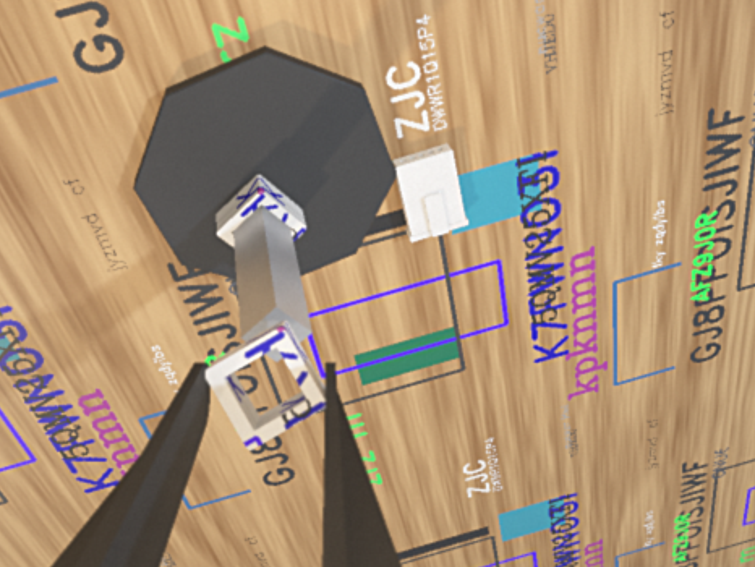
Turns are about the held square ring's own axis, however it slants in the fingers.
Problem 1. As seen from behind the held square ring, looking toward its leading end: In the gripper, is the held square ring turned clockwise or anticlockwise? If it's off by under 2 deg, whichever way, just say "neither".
Anticlockwise
